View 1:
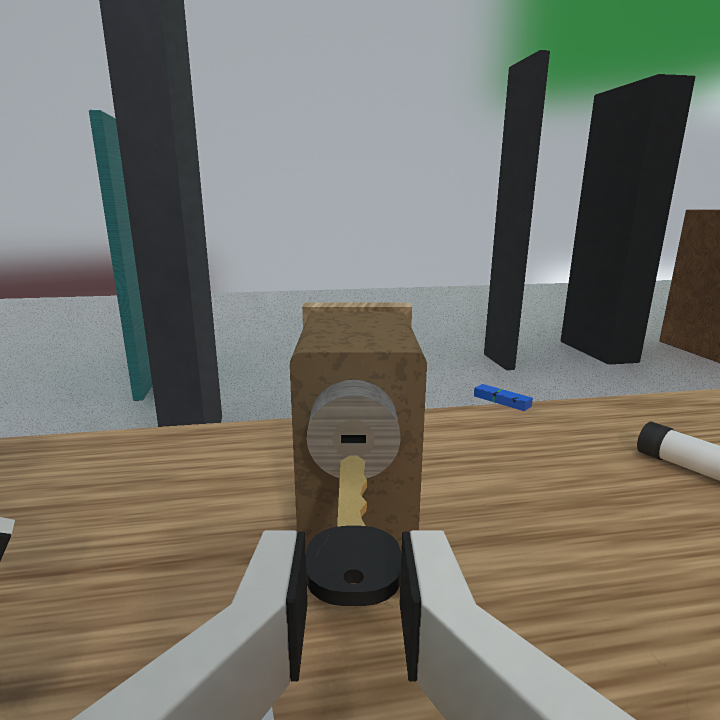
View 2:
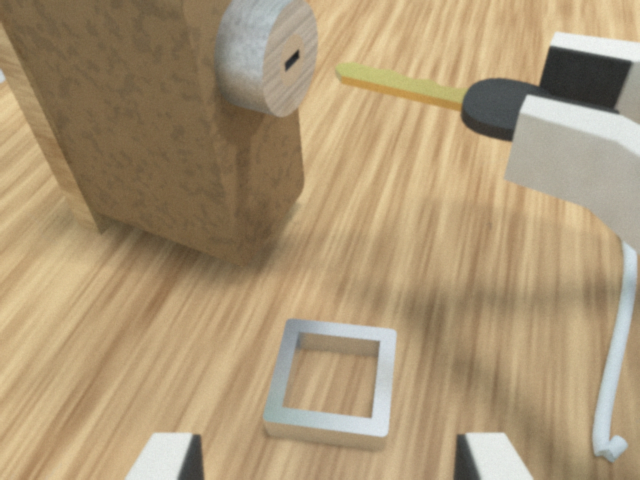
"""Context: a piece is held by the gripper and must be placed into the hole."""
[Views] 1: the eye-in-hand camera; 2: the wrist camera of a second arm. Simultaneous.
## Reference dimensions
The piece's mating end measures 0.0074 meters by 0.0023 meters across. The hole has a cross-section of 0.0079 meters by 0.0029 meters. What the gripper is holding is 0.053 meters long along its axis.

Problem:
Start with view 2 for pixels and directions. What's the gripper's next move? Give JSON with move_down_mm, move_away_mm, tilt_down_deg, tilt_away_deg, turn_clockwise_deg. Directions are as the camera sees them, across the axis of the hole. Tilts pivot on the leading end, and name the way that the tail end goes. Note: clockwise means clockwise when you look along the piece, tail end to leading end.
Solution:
{"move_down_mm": 0.2, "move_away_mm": 0.1, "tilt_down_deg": 0, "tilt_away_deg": 0, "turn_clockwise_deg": 0}
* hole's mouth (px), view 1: [353, 439]
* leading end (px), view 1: [353, 459]
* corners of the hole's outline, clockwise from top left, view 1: [341, 435], [366, 435], [366, 443], [341, 443]
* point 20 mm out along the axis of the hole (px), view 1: [353, 472]
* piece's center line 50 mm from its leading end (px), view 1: [353, 588]
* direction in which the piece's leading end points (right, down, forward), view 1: [0.00, -0.31, 0.95]
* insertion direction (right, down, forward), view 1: [0.00, -0.32, 0.95]
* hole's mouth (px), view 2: [292, 60]
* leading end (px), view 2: [337, 69]
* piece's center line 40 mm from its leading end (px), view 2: [494, 105]
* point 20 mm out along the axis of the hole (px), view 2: [362, 76]
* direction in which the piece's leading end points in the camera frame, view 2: [-0.90, -0.30, 0.32]
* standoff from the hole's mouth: 13.0 mm
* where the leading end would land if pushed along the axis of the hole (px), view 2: [292, 59]
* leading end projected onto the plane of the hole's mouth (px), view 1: [353, 438]
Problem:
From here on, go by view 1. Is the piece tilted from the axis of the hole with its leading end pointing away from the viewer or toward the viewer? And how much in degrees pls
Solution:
0 degrees
